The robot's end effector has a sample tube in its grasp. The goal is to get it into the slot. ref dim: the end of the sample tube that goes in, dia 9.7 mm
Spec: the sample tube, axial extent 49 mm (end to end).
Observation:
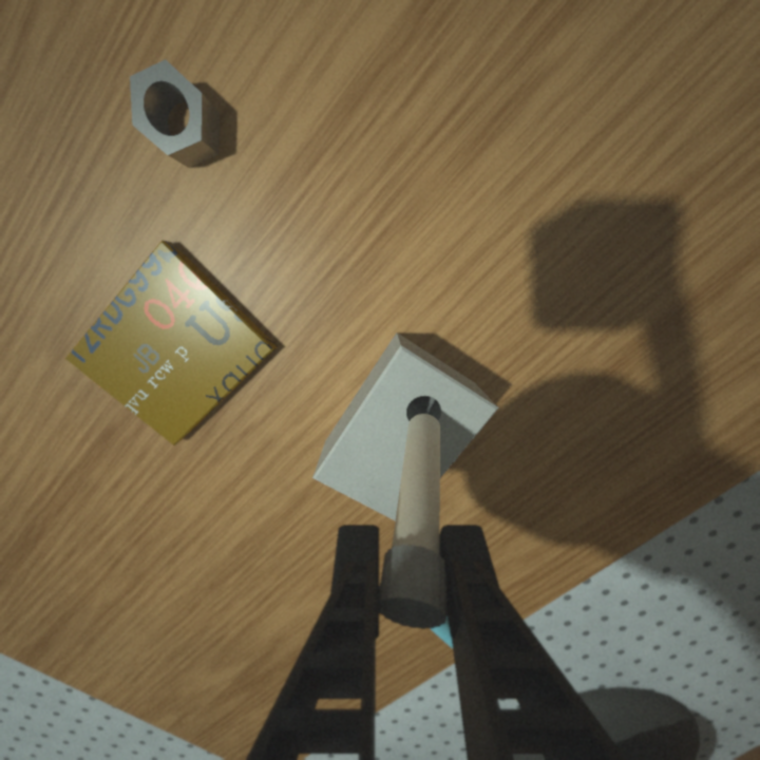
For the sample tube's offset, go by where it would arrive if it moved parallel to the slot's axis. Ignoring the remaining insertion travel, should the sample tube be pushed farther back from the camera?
No.
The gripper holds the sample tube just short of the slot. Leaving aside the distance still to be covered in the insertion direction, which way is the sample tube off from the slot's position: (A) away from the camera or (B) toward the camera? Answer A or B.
A
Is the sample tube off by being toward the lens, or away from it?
Away from the lens, 2.5 mm.
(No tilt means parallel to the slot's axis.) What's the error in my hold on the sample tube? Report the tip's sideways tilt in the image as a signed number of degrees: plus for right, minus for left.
14°
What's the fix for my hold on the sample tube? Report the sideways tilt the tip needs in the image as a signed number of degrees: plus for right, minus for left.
-14°
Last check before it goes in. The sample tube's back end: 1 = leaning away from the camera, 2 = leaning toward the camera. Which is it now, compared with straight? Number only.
1
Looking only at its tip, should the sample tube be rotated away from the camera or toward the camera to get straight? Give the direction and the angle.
Away from the camera, 11°
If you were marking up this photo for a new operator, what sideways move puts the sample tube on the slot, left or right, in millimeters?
Right, 1.1 mm
